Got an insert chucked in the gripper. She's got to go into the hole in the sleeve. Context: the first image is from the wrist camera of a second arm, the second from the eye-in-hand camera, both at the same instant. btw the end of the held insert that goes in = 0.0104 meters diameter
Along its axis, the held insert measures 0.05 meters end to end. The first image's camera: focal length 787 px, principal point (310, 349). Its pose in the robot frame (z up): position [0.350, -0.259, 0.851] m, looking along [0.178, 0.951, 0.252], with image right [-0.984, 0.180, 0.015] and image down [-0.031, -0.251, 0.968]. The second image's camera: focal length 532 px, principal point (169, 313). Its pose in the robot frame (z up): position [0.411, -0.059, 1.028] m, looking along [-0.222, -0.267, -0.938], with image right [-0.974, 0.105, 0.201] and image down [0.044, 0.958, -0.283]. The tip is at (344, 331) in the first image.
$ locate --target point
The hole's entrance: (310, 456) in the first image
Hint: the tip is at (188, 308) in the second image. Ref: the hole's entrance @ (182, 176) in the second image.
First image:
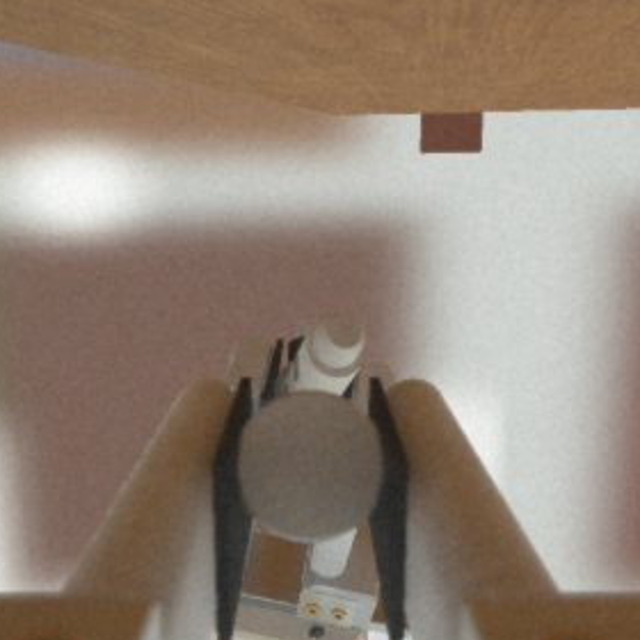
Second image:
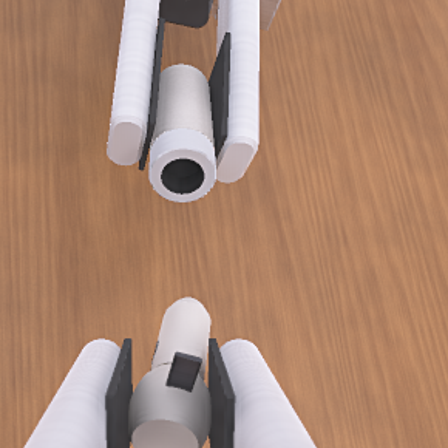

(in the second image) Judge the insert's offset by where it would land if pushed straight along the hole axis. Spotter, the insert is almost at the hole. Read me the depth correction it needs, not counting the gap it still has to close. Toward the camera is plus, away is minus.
+26.2 mm

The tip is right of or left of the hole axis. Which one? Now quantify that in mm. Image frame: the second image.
right, 0.8 mm

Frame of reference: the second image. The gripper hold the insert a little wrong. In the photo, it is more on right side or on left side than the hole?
Right side

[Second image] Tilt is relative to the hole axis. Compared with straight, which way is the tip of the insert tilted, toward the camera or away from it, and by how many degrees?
Away from the camera, 18°

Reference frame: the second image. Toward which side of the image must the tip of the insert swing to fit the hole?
Left

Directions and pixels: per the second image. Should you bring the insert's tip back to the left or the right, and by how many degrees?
The left, 7°

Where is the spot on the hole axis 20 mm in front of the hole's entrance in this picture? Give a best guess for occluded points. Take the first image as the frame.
(310, 453)

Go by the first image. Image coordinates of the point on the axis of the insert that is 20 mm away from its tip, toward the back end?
(324, 365)

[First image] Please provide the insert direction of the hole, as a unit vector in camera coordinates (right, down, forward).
[0.00, -0.11, -0.99]

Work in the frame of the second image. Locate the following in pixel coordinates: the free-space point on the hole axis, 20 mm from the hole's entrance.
(183, 227)

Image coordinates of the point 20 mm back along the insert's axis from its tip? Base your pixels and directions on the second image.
(180, 353)

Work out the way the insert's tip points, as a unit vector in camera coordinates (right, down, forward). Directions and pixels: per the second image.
[0.13, -0.56, 0.82]

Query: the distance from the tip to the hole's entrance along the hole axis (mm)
24.8 mm

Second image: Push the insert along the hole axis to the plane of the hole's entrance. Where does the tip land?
(187, 246)

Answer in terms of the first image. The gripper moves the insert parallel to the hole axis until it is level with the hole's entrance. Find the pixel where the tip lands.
(349, 313)
